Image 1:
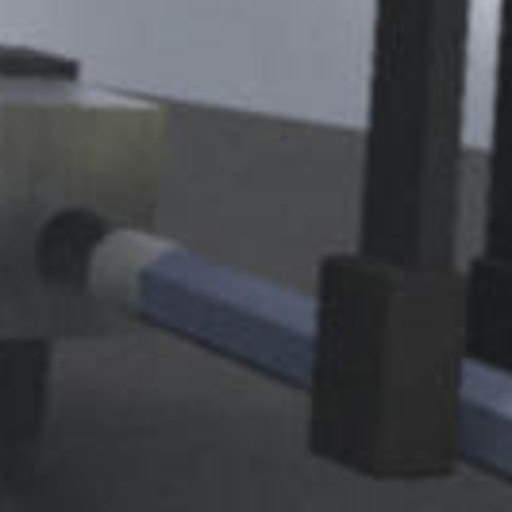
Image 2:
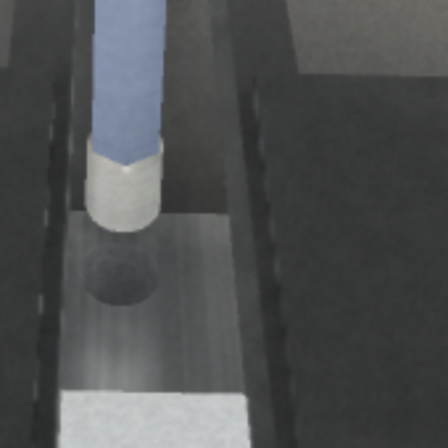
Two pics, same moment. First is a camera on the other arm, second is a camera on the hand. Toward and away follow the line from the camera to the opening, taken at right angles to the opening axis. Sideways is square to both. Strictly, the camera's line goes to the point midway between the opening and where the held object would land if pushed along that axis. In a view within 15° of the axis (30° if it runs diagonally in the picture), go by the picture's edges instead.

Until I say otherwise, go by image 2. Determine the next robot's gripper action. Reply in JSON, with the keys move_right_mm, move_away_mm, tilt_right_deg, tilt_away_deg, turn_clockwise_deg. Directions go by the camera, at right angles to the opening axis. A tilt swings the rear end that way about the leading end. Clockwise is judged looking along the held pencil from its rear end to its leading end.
{"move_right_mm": 0.0, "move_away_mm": 0.0, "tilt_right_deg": 0, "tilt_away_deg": 0, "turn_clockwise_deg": 0}
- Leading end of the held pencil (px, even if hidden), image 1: (118, 268)
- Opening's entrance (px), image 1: (73, 250)
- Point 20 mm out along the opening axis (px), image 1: (157, 284)
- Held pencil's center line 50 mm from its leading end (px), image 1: (368, 370)
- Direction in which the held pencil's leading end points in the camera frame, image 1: [-0.49, 0.04, 0.87]
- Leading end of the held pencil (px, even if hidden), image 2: (122, 209)
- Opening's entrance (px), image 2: (120, 273)
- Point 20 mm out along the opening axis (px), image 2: (124, 153)
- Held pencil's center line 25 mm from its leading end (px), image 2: (128, 48)
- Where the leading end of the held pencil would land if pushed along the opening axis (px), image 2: (120, 273)
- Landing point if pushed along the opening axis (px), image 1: (73, 250)
